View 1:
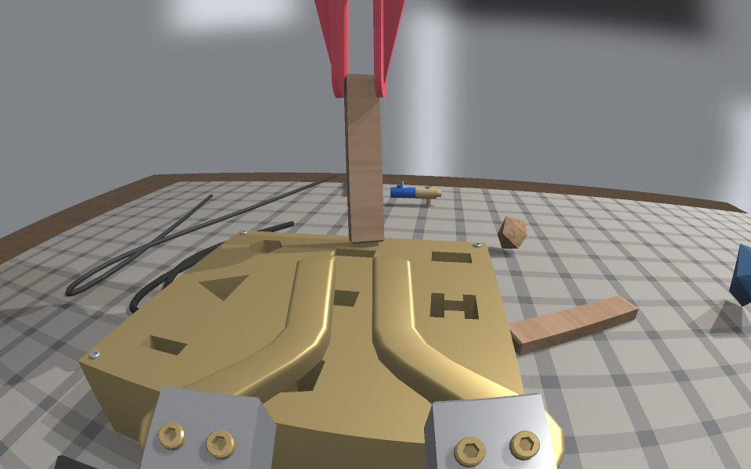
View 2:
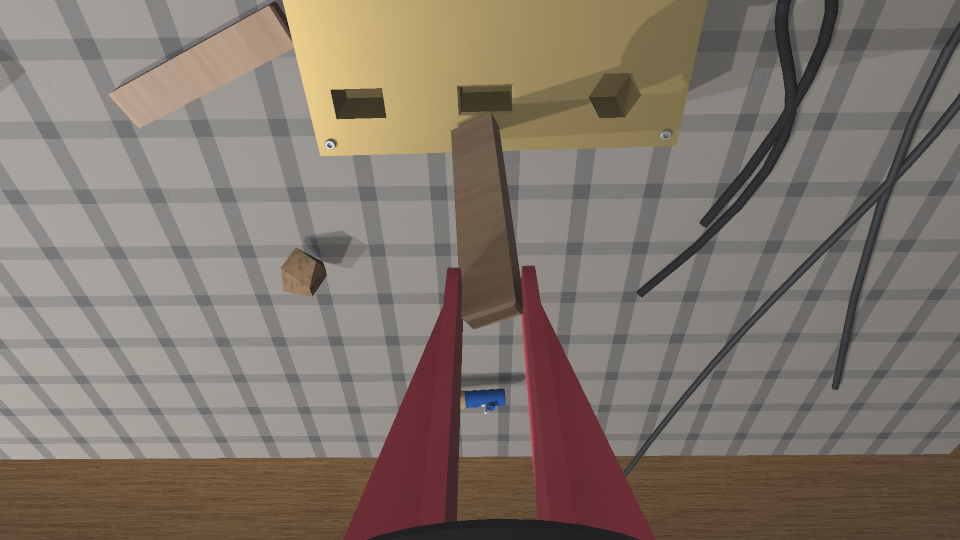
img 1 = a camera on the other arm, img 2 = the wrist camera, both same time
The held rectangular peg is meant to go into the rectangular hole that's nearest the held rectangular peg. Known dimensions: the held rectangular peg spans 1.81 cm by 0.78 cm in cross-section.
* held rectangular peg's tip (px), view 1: [366, 242]
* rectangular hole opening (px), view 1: [353, 251]
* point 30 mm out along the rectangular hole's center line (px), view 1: [352, 196]
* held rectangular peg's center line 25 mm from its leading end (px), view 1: [365, 196]
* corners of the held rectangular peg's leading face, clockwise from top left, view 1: [351, 242], [379, 240], [381, 241], [353, 243]
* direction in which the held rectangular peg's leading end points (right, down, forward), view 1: [0.03, 0.99, 0.12]
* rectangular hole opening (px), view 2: [486, 100]
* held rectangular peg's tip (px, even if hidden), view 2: [474, 126]
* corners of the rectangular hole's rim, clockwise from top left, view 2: [459, 88], [512, 86], [512, 111], [461, 113]
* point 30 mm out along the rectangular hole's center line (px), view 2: [486, 132]
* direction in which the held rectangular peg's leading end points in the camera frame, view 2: [-0.07, -0.79, 0.61]
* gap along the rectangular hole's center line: 1.6 mm
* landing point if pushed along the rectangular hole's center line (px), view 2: [474, 124]
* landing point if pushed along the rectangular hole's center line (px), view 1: [366, 244]

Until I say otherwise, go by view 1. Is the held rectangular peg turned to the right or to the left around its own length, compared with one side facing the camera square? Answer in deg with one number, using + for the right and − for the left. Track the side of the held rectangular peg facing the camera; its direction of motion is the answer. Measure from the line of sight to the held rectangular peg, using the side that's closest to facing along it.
14

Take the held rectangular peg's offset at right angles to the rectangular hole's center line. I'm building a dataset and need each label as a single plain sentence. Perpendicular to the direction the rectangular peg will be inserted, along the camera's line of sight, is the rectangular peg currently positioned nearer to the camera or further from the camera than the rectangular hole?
It is positioned further from the camera.

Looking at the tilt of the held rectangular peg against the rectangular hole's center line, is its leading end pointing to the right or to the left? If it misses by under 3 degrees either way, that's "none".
none

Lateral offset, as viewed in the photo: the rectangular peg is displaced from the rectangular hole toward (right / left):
Right

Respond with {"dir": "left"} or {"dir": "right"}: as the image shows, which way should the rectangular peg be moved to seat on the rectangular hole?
{"dir": "left"}

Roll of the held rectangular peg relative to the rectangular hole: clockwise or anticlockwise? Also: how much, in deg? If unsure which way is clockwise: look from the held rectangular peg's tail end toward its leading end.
25 degrees anticlockwise

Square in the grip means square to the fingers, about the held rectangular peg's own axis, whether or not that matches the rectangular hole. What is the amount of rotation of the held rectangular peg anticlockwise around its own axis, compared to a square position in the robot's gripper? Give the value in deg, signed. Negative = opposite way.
25

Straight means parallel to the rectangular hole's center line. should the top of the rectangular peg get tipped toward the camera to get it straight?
yes

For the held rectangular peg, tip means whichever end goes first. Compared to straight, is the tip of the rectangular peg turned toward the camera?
Yes
